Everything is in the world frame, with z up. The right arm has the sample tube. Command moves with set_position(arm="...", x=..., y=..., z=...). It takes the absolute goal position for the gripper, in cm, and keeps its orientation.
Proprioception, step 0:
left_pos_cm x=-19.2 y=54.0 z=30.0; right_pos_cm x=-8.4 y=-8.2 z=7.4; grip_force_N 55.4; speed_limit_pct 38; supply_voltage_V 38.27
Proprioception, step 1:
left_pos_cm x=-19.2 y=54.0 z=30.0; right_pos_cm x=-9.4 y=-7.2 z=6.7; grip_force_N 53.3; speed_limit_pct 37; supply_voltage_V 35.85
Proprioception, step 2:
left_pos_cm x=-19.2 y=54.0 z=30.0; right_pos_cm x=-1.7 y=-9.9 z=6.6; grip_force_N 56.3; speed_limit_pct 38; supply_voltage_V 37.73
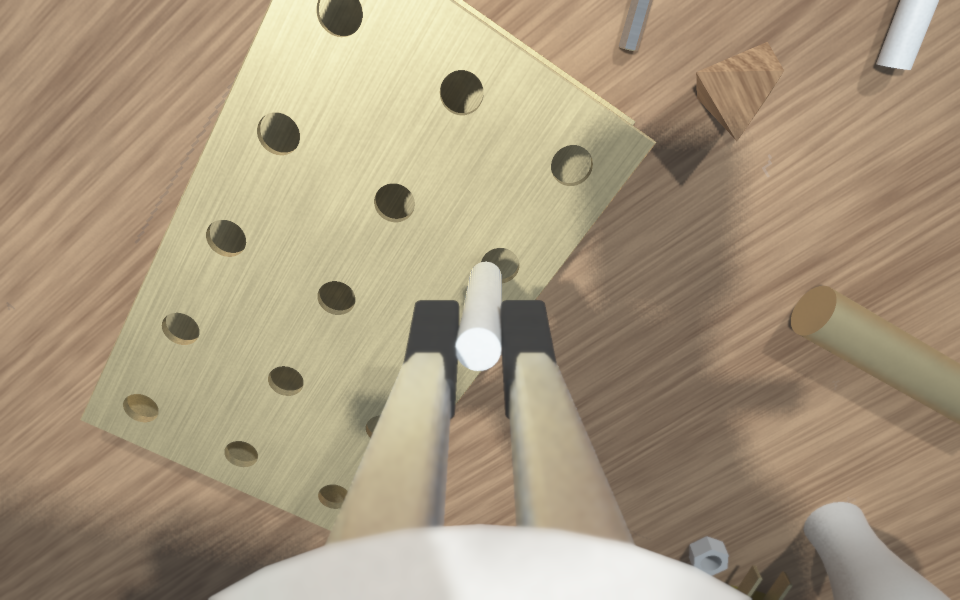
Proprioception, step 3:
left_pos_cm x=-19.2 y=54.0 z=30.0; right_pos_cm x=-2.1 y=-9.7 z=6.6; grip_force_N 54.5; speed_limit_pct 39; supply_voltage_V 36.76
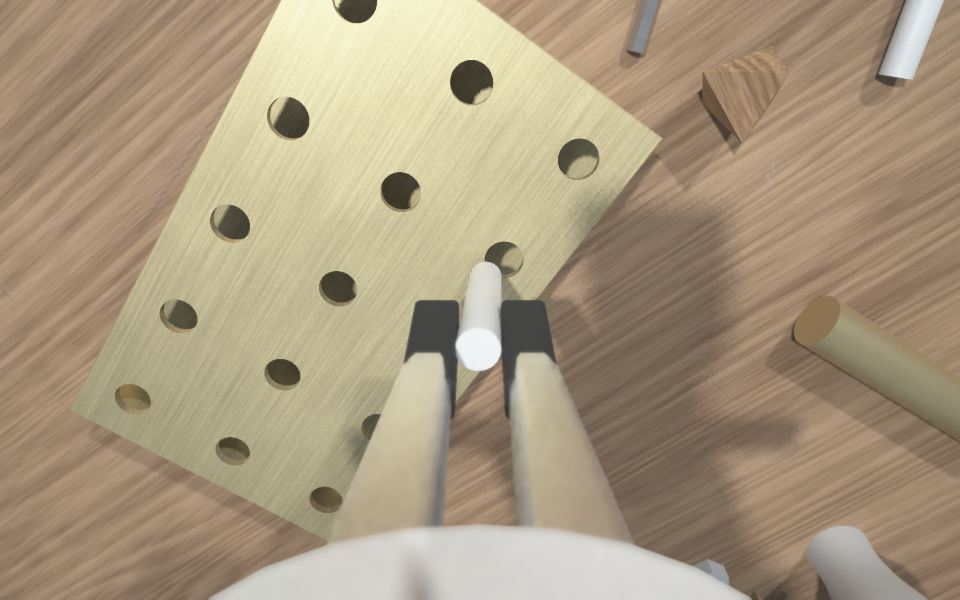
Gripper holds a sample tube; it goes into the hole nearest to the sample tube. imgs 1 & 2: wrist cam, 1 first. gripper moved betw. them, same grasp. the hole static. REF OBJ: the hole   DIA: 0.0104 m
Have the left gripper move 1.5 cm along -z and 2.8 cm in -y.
set_position(arm="left", x=-19.2, y=51.2, z=28.5)
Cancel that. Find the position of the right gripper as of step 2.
x=-1.7 y=-9.9 z=6.6
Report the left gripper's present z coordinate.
30.0
